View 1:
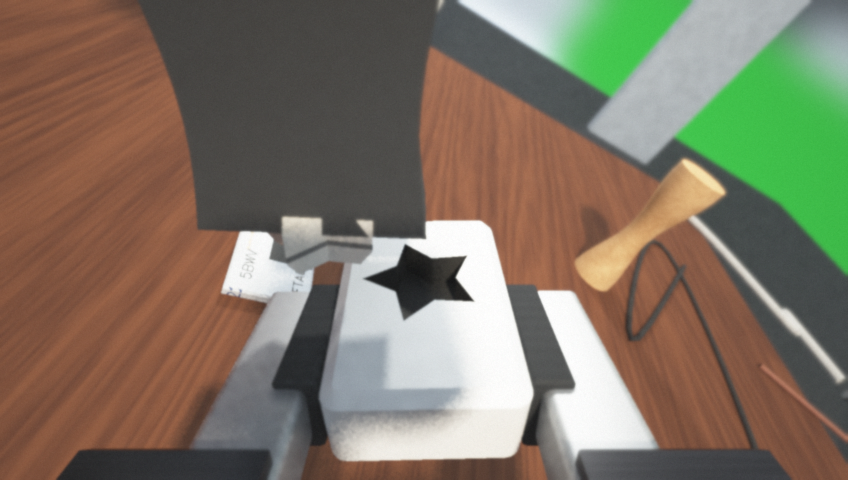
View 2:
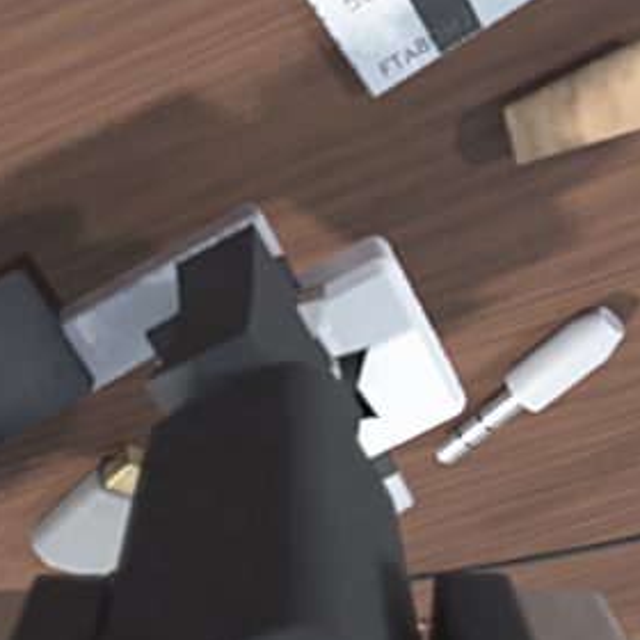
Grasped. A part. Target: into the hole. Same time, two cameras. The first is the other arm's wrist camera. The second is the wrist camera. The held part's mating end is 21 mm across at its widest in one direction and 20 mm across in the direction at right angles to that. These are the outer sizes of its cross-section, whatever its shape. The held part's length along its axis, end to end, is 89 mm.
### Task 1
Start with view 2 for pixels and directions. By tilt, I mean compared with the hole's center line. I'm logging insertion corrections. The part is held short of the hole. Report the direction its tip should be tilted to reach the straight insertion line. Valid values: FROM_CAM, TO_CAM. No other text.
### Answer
FROM_CAM
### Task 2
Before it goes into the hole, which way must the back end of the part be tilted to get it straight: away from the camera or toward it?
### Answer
The back end must be tilted 4.2° toward the camera.
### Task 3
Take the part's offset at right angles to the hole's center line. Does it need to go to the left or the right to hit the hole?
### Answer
right
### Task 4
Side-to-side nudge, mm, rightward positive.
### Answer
7.1 mm
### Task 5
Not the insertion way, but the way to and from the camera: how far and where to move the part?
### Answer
15.7 mm farther from the camera
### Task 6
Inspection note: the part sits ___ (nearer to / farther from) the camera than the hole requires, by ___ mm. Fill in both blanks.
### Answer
Nearer to, 15.7 mm
